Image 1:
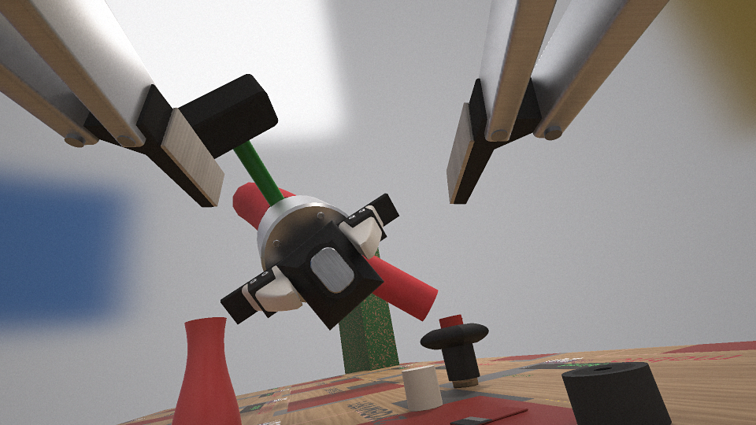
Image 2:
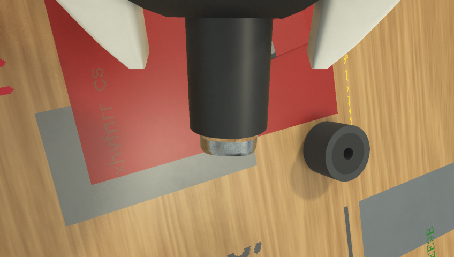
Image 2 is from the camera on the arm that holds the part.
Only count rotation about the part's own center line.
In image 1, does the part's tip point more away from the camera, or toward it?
toward

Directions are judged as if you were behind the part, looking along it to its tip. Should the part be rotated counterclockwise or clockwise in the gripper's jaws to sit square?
counterclockwise

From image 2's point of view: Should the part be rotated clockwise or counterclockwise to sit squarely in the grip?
counterclockwise

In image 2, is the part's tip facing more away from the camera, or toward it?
away

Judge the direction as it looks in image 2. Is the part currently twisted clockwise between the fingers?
yes

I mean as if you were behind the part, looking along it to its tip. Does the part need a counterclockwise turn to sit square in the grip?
yes
